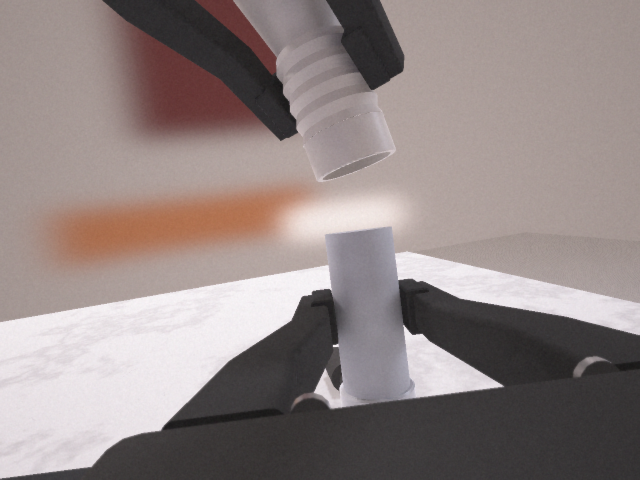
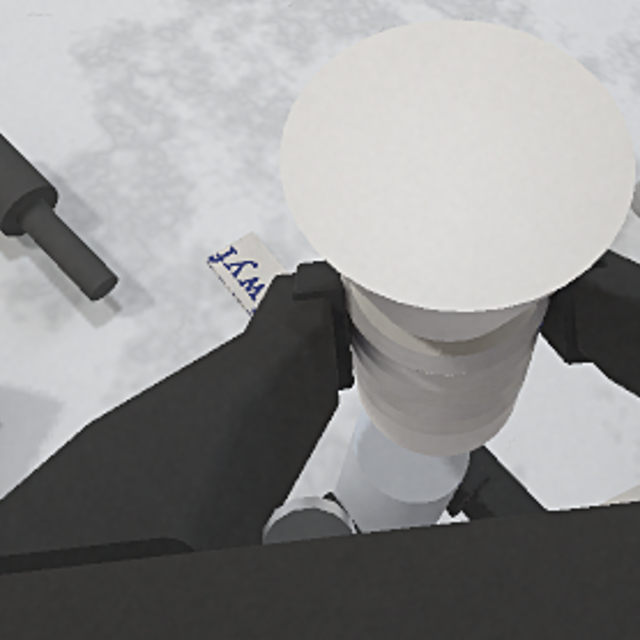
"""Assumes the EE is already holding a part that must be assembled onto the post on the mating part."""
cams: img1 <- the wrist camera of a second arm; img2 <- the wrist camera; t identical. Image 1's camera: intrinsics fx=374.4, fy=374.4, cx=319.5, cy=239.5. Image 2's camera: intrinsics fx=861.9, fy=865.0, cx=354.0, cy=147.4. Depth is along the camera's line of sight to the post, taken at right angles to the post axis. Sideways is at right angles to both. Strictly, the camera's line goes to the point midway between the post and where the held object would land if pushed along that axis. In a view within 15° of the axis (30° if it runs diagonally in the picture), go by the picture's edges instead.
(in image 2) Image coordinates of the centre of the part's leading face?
[437, 374]
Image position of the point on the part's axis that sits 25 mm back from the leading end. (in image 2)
[441, 312]
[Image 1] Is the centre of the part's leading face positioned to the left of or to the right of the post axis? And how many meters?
0.002 m right
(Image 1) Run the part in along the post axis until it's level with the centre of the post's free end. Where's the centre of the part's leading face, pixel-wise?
[363, 229]
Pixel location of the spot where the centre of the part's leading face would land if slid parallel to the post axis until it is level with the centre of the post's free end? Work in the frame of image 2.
[413, 428]
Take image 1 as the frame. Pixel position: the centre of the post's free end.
[357, 230]
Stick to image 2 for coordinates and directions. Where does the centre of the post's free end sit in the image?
[411, 443]
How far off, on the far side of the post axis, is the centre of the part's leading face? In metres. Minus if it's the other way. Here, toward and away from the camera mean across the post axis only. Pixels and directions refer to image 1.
0.002
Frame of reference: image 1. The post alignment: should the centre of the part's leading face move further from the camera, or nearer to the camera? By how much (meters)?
0.002 m nearer
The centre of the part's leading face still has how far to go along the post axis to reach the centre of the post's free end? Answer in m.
0.021 m
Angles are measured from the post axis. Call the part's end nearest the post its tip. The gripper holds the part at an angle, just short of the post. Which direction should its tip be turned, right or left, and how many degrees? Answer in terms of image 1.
Left, 13 degrees
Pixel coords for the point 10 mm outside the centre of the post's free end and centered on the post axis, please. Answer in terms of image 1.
[354, 200]
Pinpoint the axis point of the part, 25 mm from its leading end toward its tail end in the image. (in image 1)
[330, 95]
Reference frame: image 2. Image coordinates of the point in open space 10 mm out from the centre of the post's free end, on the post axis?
[422, 419]
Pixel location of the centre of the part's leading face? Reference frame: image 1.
[356, 166]
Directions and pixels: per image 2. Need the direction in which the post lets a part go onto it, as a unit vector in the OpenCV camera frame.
[-0.14, 0.68, 0.72]
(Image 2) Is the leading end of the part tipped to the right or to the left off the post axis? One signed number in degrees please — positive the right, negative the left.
7
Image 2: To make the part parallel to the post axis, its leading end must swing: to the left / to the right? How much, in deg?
7° left
